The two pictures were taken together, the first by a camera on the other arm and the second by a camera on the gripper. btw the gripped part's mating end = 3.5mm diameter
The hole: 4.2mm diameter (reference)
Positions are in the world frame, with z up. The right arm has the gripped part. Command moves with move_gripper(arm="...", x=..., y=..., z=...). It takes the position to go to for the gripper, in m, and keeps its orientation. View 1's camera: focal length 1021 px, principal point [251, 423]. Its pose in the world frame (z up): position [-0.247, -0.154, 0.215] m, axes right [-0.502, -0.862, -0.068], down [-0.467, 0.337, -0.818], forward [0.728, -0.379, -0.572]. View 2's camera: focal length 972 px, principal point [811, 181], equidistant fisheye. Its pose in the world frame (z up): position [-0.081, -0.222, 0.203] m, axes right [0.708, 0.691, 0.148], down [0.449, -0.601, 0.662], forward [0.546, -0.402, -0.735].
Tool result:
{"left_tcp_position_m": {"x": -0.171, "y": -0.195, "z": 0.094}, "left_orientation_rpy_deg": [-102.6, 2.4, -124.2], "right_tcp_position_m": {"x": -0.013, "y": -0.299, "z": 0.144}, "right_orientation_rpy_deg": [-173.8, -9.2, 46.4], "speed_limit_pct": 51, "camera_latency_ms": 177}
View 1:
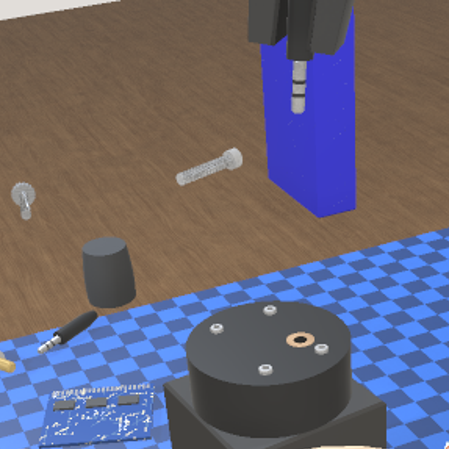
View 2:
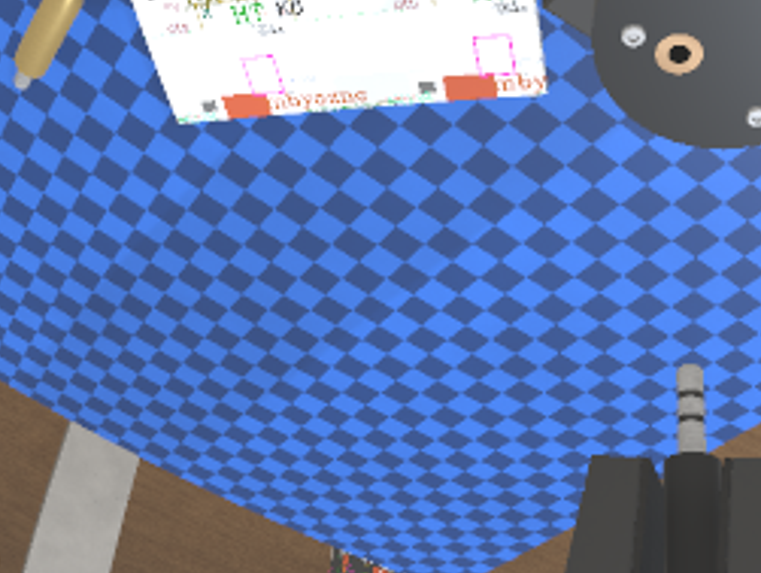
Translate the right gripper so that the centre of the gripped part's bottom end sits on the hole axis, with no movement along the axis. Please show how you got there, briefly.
Now at {"x": -0.013, "y": -0.299, "z": 0.144}
Move by {"x": 0.001, "y": 0.002, "z": 0.000}
x: -0.013 + 0.001 = -0.012
y: -0.299 + 0.002 = -0.297
z: 0.144 + 0.000 = 0.144
=> move_gripper(arm="right", x=-0.012, y=-0.297, z=0.144)
